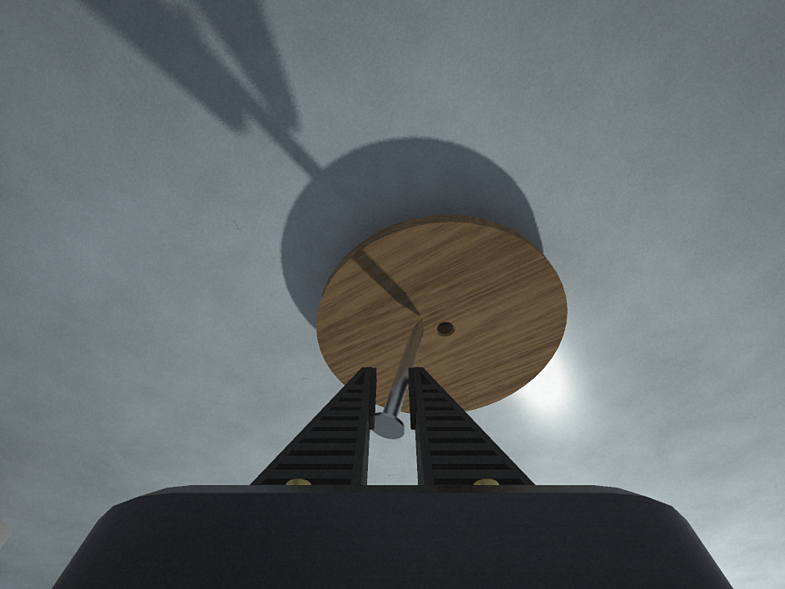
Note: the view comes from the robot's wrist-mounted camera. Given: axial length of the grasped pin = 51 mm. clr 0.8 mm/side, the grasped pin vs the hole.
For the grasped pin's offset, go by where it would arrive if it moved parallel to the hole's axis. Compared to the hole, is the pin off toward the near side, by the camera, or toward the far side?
Toward the near side, 7.9 mm.
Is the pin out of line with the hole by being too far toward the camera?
Yes
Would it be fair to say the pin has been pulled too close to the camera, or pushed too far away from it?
pulled
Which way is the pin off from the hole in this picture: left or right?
left
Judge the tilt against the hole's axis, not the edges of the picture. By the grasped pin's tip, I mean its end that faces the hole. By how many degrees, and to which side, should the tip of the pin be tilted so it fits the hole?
15.9° to the left
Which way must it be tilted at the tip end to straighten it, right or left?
left
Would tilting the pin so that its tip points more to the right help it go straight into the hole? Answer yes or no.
no
